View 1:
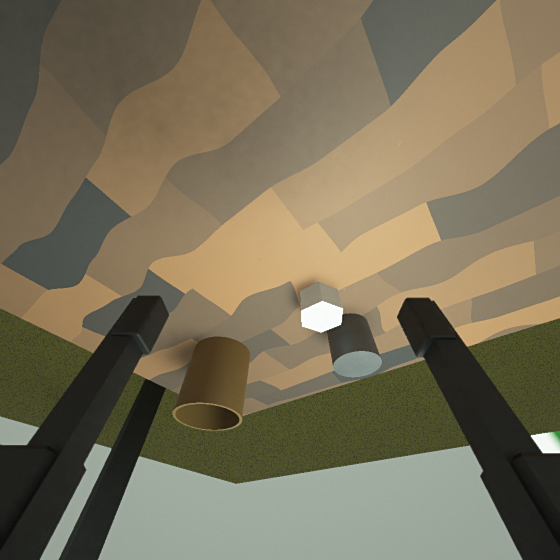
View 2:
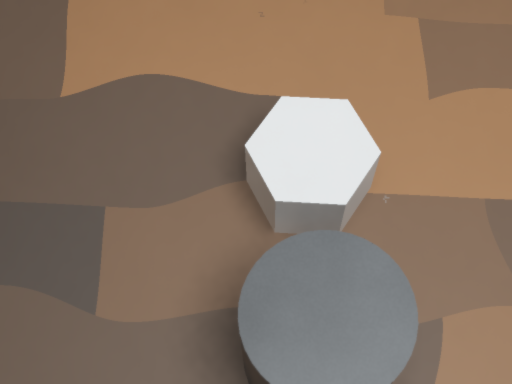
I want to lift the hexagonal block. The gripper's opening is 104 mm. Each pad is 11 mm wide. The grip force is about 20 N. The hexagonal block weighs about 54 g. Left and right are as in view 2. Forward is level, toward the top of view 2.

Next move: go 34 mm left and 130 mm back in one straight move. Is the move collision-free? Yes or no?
Yes
